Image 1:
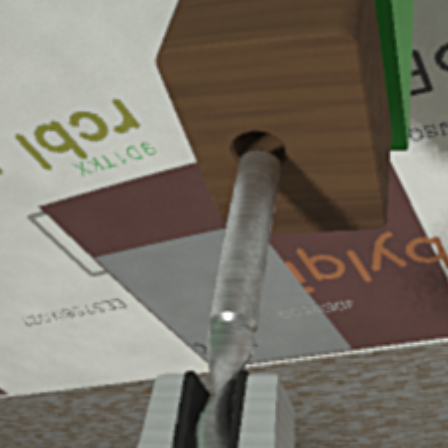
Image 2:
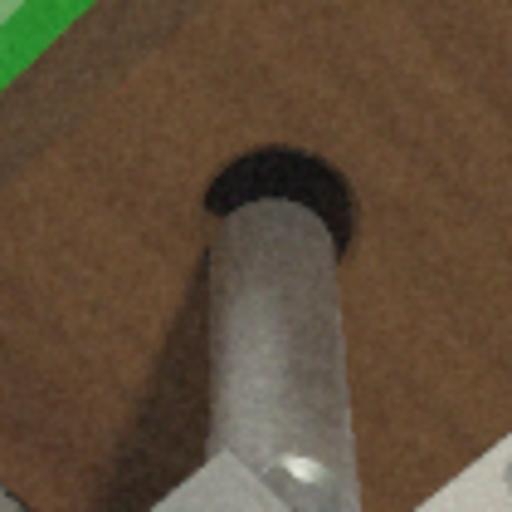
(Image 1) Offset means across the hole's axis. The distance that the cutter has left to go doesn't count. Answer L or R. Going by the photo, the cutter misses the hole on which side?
R
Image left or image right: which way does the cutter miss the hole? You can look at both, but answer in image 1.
Image right
